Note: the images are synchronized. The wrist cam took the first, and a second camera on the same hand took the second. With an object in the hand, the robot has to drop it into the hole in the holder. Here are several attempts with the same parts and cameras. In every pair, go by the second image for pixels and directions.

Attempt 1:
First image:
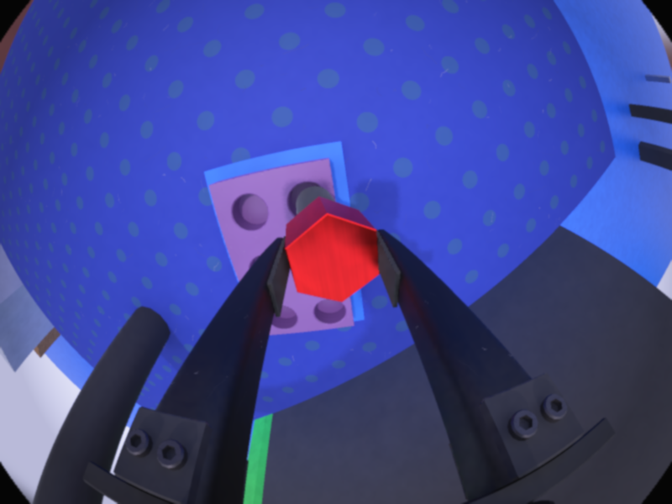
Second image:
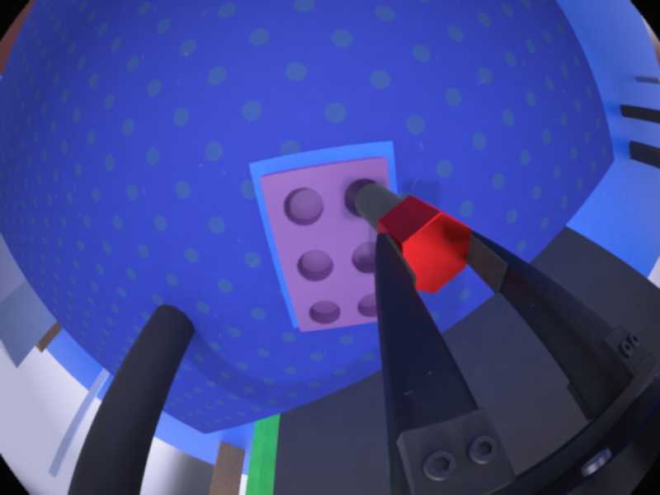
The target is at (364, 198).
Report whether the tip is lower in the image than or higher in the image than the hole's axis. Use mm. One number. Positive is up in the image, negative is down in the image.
0
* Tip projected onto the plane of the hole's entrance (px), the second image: (371, 199)

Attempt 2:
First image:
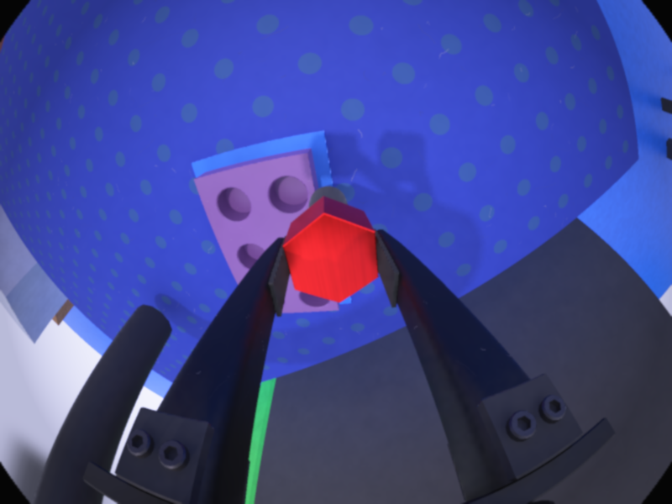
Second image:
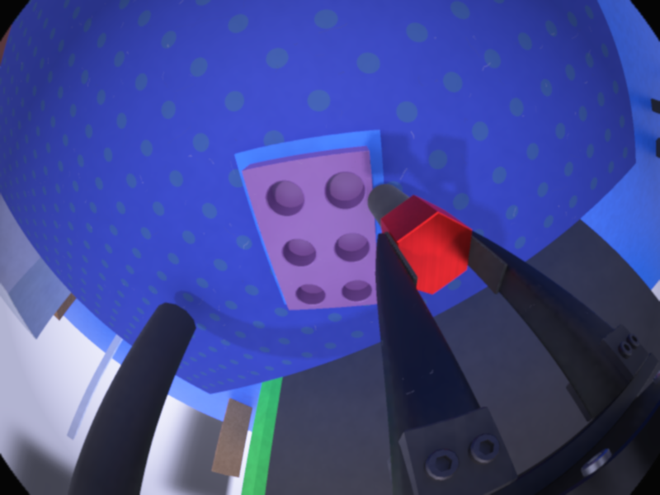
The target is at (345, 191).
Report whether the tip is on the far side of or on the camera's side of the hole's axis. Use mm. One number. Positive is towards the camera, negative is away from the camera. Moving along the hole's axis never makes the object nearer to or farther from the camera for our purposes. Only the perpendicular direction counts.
-15
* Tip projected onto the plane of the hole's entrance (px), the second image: (384, 199)
